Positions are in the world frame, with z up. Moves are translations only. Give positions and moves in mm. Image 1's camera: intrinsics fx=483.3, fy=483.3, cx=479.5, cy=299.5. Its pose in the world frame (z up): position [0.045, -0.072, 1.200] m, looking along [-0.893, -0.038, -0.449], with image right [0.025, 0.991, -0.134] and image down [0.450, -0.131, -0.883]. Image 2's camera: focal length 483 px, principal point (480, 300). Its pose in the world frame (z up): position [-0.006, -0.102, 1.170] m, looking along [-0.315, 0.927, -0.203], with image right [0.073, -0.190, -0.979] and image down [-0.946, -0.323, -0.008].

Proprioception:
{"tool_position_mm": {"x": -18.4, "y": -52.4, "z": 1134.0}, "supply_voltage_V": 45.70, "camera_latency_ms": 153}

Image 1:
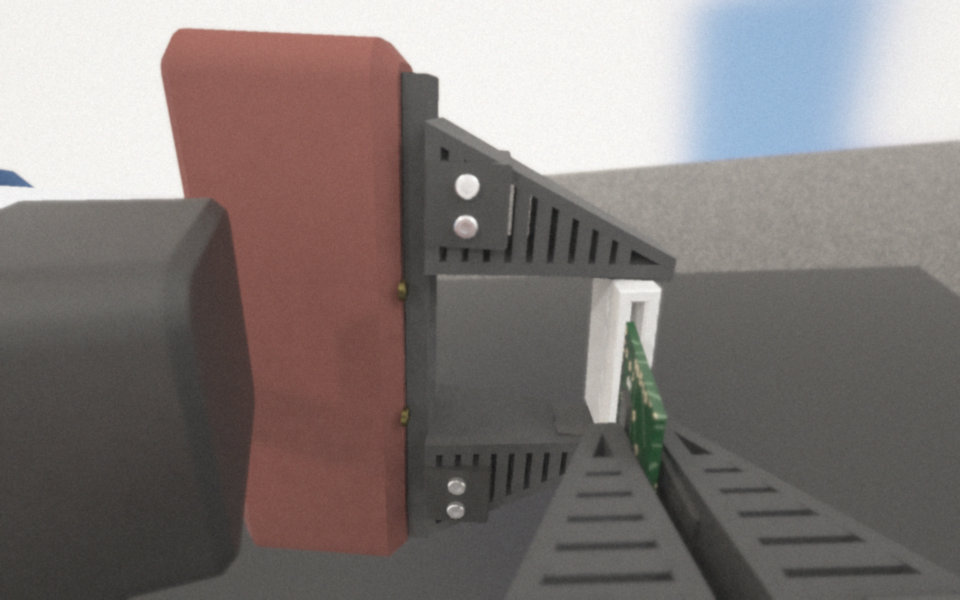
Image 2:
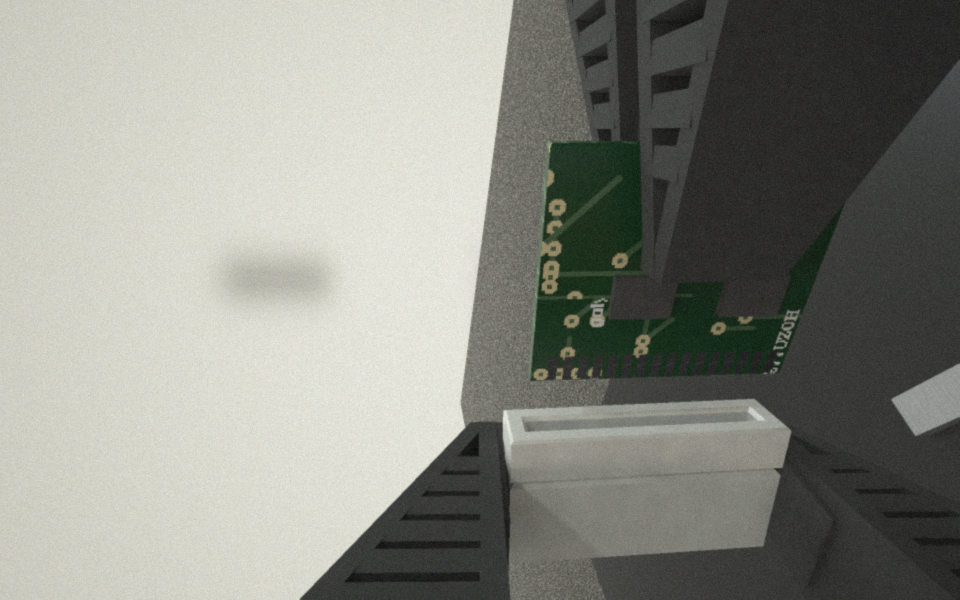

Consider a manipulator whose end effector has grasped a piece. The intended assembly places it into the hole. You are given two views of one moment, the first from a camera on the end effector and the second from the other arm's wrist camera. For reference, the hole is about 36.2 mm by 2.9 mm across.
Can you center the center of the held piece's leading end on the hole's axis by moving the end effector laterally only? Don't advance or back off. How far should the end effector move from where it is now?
{"x": 0.2, "y": 5.1, "z": -2.2}
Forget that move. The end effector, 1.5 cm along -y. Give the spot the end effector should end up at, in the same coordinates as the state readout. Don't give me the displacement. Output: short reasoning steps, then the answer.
Now at {"x": -18.4, "y": -52.4, "z": 1134.0}
Move by {"x": 0.0, "y": -15.0, "z": 0.0}
x: -18.4 + 0.0 = -18.4
y: -52.4 - 15.0 = -67.4
z: 1134.0 + 0.0 = 1134.0
Final answer: {"x": -18.4, "y": -67.4, "z": 1134.0}
